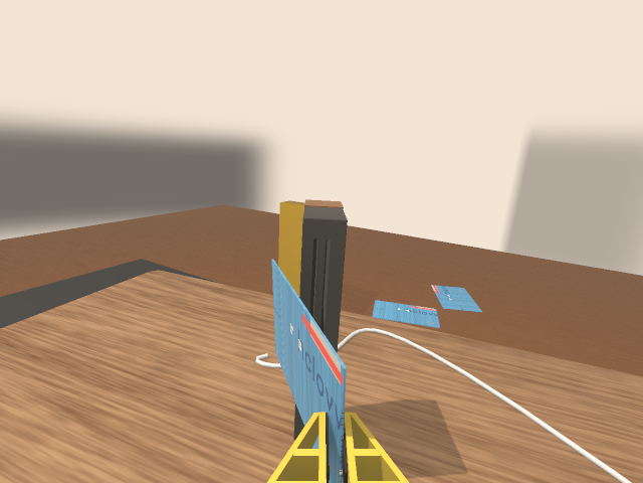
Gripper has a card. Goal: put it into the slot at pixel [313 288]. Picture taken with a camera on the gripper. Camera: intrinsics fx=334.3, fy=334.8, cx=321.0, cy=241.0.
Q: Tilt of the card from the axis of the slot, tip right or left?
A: Left
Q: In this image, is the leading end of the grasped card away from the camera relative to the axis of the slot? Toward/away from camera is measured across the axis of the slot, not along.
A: Yes
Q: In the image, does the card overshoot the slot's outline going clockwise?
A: No.
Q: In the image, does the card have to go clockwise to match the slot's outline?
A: Yes.
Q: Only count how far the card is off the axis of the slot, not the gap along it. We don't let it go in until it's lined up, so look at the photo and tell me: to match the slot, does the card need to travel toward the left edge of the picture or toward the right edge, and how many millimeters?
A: Toward the right edge, 18.8 mm
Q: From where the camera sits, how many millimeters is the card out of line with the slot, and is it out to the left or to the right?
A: 18.8 mm, to the left
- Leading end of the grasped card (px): (274, 307)
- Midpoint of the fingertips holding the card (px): (334, 422)
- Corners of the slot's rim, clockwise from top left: (313, 239), (318, 239), (313, 334), (308, 334)
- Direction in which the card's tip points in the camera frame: [-0.35, -0.29, 0.89]
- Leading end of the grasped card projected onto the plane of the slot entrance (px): (276, 300)
